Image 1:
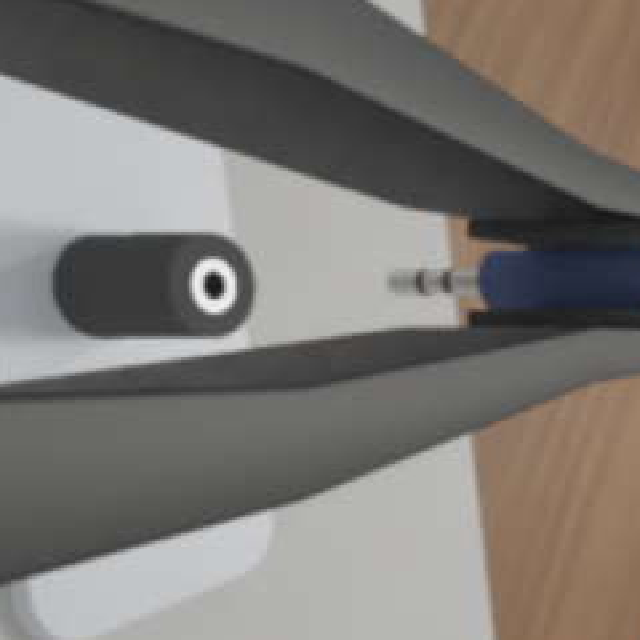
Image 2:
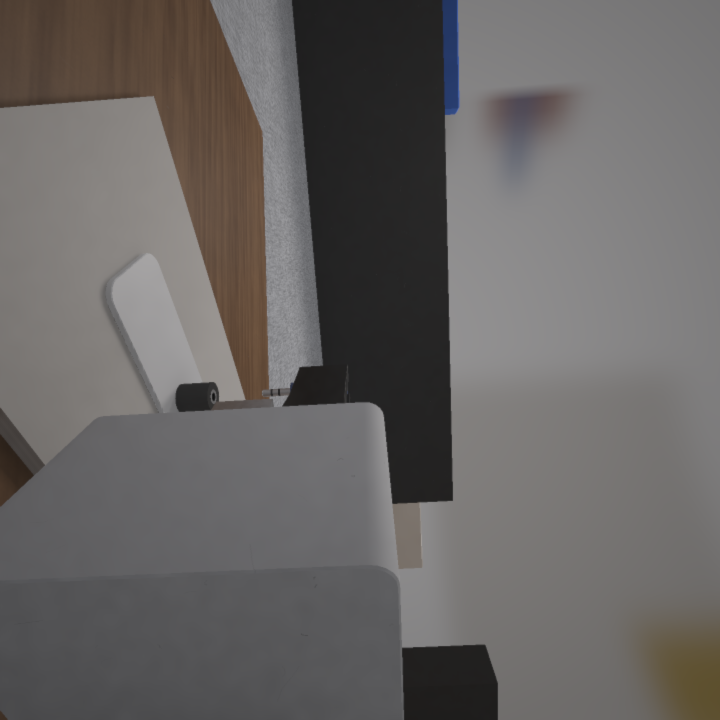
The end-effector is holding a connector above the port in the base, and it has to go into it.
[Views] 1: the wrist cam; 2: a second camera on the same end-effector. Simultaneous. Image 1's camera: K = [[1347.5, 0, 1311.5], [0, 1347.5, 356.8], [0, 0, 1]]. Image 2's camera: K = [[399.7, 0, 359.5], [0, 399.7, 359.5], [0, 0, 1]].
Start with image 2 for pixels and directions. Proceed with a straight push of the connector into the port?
Yes. It's lined up and straight, so guide it straight in.
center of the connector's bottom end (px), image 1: [392, 282]
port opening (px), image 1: [213, 285]
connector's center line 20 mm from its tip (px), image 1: [542, 280]
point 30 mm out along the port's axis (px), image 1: [439, 284]
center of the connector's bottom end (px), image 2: [262, 393]
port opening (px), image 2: [213, 396]
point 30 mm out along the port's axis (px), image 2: [275, 393]
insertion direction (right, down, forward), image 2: [-1.00, 0.06, 0.03]
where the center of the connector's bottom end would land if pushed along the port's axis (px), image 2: [213, 396]
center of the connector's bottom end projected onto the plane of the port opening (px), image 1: [214, 283]

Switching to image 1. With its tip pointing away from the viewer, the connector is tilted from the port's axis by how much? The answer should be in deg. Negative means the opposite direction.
0

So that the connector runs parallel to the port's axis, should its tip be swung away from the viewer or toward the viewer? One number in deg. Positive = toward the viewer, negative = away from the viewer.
0
